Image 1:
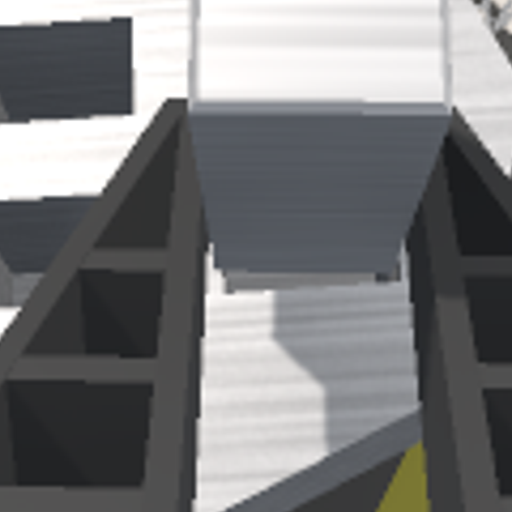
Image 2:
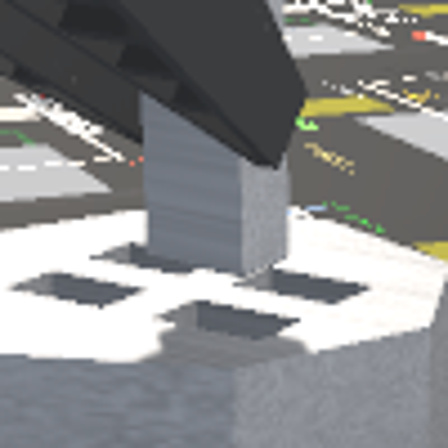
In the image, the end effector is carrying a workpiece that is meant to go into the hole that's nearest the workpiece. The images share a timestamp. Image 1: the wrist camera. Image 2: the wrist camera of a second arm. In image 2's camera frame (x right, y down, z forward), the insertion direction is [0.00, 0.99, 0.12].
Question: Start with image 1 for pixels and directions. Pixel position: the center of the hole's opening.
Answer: [308, 232]
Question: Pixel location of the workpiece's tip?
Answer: [303, 221]
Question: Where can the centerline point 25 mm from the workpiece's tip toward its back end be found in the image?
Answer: [308, 161]
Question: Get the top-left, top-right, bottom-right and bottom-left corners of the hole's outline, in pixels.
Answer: [217, 185], [390, 173], [402, 281], [223, 294]
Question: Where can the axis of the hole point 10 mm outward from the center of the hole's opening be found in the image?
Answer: [310, 207]
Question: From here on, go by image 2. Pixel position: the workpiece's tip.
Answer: [217, 259]
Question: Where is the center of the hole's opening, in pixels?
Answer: [226, 319]
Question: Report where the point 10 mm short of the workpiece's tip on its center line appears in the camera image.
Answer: [216, 192]
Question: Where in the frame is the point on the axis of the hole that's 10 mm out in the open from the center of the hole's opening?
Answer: [226, 252]
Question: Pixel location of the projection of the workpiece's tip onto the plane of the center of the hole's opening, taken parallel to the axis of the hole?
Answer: [217, 320]
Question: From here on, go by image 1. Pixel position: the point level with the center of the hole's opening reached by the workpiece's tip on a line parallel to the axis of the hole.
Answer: [301, 243]
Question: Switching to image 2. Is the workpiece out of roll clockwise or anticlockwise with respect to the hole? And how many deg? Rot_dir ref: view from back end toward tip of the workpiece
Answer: 4.8° clockwise
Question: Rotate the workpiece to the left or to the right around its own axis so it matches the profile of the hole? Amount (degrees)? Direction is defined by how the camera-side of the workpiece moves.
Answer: 4.8° right
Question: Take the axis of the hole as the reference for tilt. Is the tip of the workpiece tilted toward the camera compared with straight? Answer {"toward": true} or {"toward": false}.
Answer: {"toward": false}
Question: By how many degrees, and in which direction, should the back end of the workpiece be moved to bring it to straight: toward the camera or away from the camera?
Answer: 2.3°, away from the camera
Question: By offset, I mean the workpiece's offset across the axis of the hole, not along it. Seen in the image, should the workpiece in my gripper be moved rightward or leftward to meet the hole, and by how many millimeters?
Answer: Rightward, 1.3 mm
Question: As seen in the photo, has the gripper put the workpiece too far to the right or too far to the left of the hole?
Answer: It has put it too far to the left.
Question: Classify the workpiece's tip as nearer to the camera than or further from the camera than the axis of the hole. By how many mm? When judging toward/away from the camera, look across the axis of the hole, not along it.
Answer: 0.4 mm nearer
